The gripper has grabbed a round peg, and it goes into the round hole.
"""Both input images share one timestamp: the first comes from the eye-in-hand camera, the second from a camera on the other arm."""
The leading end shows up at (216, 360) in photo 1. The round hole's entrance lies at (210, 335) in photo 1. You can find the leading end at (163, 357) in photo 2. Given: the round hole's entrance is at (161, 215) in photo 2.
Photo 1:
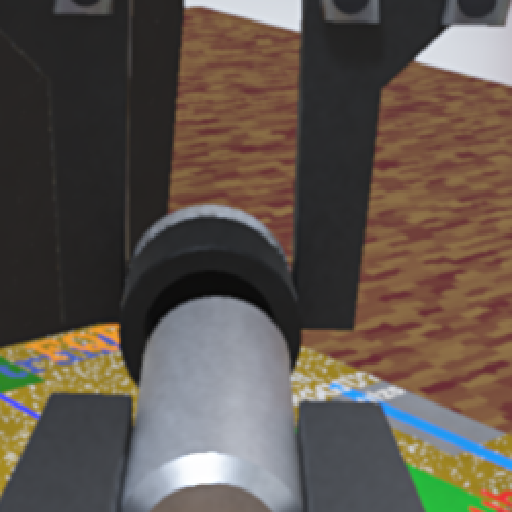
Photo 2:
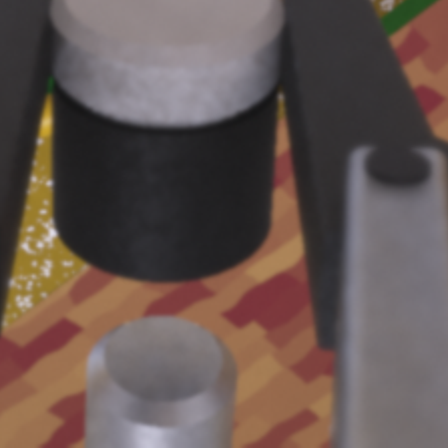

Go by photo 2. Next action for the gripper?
Tilt the round peg's back end 2.9° to the near side, pivoting on its leading end. Move the round peg 0.5 mm left and 1.9 mm to the far side. Then push it straight in.
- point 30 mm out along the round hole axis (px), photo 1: (213, 424)
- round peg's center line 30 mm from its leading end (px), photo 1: (213, 481)
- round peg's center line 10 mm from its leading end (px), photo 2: (158, 431)
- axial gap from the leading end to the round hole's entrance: 15.6 mm
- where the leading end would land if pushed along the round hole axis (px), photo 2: (166, 228)
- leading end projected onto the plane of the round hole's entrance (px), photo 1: (215, 319)
